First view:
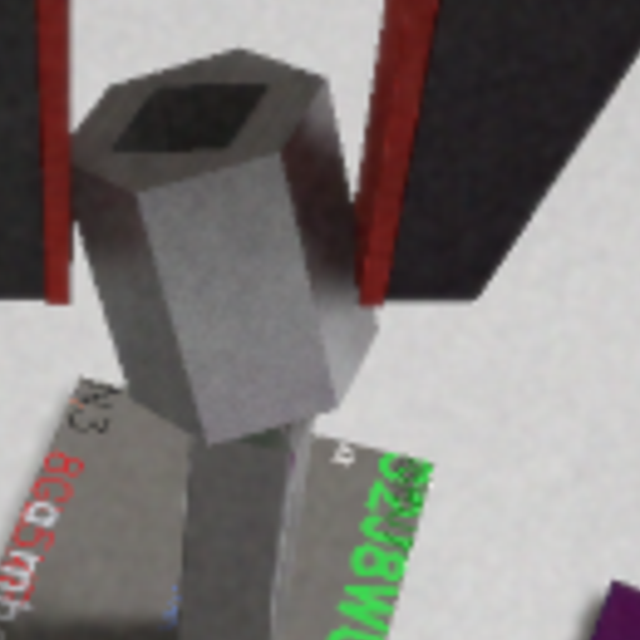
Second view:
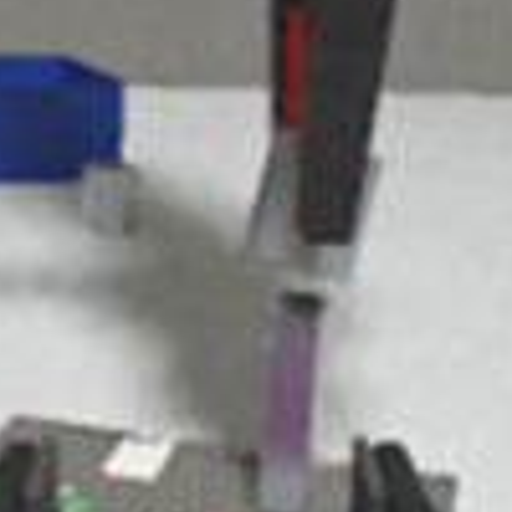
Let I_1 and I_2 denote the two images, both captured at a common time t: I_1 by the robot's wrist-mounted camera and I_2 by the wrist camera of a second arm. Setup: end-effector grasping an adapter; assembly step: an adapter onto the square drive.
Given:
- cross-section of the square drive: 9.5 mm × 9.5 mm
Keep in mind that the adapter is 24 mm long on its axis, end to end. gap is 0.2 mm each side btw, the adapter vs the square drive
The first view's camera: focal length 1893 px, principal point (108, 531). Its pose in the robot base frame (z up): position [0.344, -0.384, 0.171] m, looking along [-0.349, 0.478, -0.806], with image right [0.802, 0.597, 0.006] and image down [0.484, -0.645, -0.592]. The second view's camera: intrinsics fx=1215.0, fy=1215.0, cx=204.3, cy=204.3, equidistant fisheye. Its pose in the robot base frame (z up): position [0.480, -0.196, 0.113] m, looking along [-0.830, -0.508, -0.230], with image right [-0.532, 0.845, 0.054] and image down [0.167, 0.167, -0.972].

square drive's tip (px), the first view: (257, 388)
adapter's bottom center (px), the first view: (254, 367)
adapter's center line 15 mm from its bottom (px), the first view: (215, 214)
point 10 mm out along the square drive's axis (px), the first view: (265, 308)
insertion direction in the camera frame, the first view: [-0.01, 0.59, 0.81]
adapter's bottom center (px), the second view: (293, 270)
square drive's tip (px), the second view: (302, 296)
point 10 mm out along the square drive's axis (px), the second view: (306, 243)
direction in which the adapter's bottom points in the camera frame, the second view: [-0.27, 0.96, -0.06]
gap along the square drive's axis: 4.7 mm
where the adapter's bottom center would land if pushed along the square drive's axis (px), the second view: (291, 295)
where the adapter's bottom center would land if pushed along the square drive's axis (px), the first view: (251, 404)
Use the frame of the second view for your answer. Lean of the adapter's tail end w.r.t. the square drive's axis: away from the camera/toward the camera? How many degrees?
18° away
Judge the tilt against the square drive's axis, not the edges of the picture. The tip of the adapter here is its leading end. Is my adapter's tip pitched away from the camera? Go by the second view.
No.
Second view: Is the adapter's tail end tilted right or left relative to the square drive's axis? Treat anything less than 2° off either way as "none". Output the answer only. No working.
right
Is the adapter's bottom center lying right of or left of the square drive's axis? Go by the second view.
left
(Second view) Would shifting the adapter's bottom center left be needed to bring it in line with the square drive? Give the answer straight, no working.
no
